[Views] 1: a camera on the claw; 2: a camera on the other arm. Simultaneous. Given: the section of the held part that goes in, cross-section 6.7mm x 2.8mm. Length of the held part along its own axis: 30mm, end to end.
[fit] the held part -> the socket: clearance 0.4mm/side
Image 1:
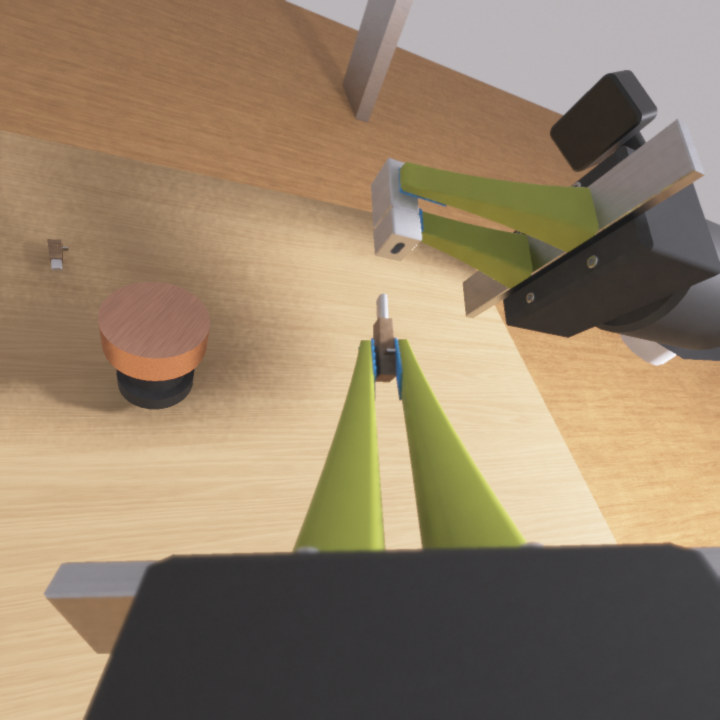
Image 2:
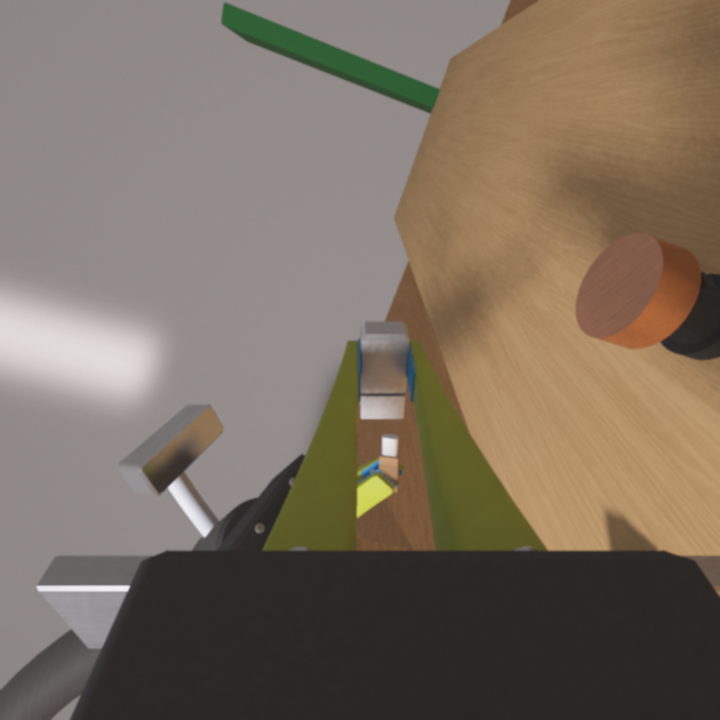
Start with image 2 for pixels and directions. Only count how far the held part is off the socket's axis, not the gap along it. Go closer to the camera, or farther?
Closer.
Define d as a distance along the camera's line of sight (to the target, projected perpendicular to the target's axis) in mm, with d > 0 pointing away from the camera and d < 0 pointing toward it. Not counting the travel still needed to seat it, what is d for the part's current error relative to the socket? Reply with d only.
5.9
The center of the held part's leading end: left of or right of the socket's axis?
Right
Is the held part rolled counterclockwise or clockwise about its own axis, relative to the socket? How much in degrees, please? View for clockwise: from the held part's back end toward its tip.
Counterclockwise, 10°
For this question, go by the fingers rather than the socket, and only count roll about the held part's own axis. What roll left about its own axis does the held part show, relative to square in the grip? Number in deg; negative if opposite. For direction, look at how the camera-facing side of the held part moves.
-14
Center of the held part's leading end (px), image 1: (381, 297)
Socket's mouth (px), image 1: (397, 248)
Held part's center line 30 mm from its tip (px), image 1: (385, 377)
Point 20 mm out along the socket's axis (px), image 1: (401, 296)
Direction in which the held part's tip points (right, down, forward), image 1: [-0.02, -0.95, 0.31]
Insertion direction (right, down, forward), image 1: [-0.03, -0.95, 0.32]
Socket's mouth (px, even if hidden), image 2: (381, 409)
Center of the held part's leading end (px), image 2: (390, 436)
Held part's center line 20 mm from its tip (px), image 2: (388, 470)
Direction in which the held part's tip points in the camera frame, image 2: [-0.01, -0.84, -0.55]
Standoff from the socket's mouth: 19.2 mm
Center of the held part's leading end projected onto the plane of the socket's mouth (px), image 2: (392, 399)
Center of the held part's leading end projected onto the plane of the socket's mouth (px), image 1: (378, 251)
